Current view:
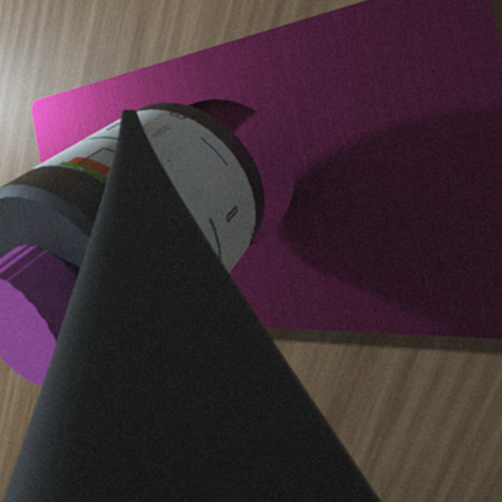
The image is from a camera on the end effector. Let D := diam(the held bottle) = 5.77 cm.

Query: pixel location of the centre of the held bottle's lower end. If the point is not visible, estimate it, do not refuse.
[182, 182]
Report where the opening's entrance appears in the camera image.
[214, 175]
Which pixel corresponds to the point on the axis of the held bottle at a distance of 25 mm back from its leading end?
[142, 217]
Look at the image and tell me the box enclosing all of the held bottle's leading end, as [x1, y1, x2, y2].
[117, 106, 260, 251]
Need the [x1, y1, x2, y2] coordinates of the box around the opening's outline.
[148, 99, 293, 250]
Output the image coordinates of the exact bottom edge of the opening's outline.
[239, 248]
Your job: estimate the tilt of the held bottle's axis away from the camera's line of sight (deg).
40
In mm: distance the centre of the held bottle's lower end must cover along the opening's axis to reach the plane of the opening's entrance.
30.5 mm
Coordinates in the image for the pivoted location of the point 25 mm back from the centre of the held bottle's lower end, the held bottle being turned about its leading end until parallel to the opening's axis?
[146, 193]
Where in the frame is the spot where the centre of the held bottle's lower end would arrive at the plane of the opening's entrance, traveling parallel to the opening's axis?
[215, 172]
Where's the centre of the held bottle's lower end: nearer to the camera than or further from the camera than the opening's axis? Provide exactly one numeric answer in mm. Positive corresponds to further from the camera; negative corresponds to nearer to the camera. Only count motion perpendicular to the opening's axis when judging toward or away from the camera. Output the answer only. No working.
-1.0
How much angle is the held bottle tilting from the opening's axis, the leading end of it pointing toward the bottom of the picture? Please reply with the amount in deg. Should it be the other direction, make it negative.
-15
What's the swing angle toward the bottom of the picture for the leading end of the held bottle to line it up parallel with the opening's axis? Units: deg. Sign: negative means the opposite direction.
15
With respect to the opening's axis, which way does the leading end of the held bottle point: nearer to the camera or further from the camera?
Nearer
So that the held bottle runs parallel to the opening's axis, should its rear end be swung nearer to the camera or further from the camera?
Nearer
